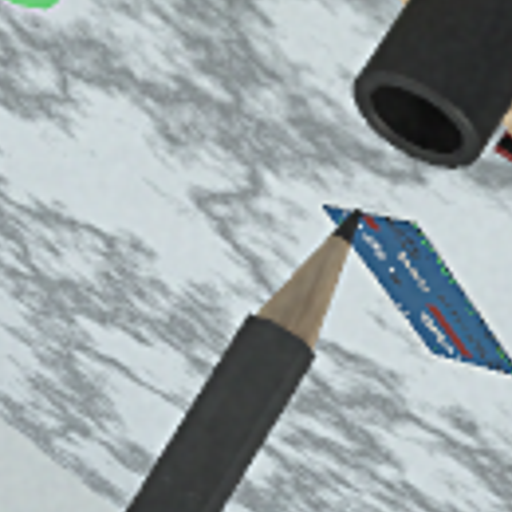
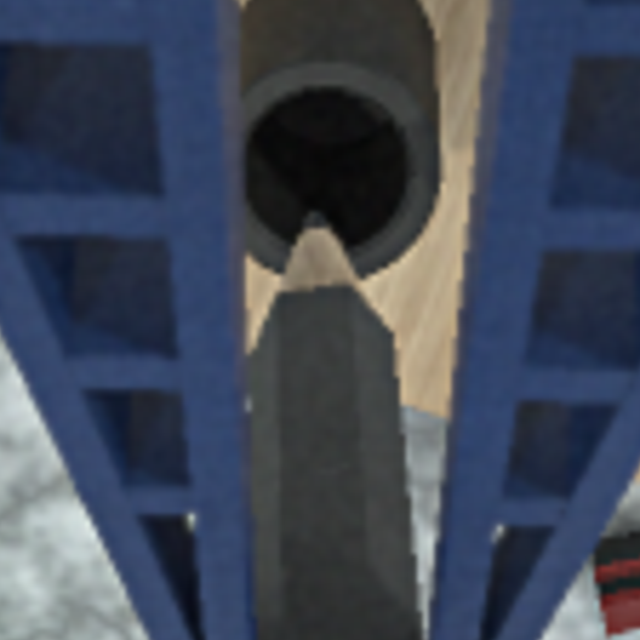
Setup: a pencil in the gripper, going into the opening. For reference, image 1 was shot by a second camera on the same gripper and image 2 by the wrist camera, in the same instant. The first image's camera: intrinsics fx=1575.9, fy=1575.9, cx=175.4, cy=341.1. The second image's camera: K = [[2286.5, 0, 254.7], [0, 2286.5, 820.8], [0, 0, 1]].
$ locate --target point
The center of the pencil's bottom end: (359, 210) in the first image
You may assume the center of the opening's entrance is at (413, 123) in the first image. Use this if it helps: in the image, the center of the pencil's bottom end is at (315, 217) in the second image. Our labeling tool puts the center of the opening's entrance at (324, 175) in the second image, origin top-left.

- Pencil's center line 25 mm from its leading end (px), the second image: (324, 395)
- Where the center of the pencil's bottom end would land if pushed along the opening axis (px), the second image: (321, 147)
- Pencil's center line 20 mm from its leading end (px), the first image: (275, 346)
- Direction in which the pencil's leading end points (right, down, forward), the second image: [0.00, -0.66, 0.75]
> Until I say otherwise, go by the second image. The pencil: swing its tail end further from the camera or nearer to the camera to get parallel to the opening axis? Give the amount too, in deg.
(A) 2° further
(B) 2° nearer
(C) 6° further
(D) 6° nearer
D
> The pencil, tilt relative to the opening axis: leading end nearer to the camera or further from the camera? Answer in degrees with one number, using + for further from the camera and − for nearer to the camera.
-6
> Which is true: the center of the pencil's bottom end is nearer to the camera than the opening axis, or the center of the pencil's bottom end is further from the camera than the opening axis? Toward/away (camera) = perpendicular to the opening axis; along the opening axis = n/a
Nearer
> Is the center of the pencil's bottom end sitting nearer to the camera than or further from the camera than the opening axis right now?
Nearer
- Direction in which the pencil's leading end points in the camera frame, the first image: [0.52, -0.84, 0.16]
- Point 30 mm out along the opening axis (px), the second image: (313, 329)
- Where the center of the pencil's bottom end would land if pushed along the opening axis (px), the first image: (419, 117)
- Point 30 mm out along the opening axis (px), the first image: (290, 311)
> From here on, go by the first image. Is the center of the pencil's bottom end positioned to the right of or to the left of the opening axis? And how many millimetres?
0.2 mm right
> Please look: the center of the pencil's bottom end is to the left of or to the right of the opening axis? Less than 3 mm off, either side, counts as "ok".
ok
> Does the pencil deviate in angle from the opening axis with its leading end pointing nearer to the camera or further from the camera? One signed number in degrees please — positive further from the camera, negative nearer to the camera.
-6
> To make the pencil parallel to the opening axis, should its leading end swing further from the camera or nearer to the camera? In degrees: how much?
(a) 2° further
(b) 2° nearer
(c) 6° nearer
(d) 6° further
d
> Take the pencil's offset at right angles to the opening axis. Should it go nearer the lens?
No
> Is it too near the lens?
Yes
